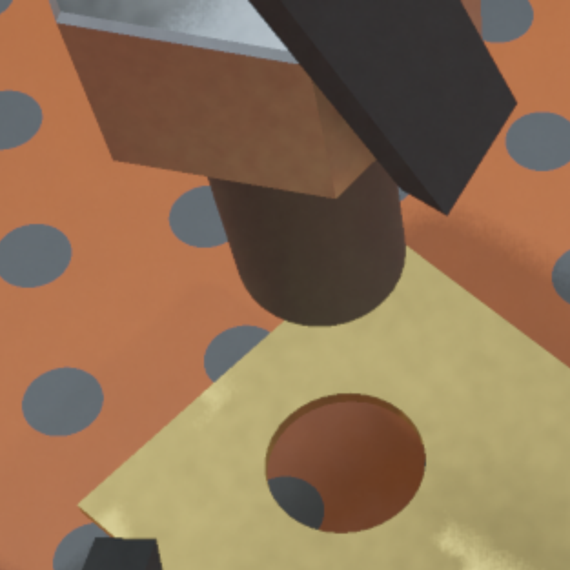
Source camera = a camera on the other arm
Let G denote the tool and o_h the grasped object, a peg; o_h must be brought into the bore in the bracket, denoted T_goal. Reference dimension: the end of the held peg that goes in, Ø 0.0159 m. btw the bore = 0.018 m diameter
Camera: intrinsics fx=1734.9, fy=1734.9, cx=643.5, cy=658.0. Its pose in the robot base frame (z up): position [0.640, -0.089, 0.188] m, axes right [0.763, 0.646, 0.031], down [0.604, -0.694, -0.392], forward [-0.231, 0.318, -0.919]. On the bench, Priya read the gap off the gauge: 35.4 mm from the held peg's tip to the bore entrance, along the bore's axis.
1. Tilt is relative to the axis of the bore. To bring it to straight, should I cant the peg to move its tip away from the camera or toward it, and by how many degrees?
Tip toward the camera, 6°

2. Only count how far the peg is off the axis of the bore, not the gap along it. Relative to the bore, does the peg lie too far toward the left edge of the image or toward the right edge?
It lies too far toward the right edge.

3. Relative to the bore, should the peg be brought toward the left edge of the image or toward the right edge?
It should be brought toward the left edge.

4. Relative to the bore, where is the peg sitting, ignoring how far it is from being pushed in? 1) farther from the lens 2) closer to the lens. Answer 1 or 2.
1

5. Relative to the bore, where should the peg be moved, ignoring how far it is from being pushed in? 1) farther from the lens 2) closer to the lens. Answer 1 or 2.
2

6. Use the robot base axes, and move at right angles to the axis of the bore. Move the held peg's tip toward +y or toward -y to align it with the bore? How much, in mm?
-y, 3 mm

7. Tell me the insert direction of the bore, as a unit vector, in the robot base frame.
[0.00, 0.00, -1.00]

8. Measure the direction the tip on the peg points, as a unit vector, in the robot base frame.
[-0.09, 0.06, -0.99]

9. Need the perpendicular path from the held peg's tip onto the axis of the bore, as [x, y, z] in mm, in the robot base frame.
[0.2, -3.3, 0.0]

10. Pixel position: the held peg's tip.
(321, 250)

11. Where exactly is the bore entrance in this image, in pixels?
(345, 461)

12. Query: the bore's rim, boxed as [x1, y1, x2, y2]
[265, 393, 425, 533]

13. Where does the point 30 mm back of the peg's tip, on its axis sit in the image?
(275, 51)

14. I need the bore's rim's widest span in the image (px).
162 px

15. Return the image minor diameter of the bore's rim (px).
139 px

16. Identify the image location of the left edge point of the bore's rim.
(265, 479)

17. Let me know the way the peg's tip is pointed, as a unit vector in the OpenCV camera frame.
[-0.06, 0.29, 0.96]

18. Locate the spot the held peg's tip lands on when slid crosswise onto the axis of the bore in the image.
(297, 274)

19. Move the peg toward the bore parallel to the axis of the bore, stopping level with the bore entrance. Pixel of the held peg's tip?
(364, 441)
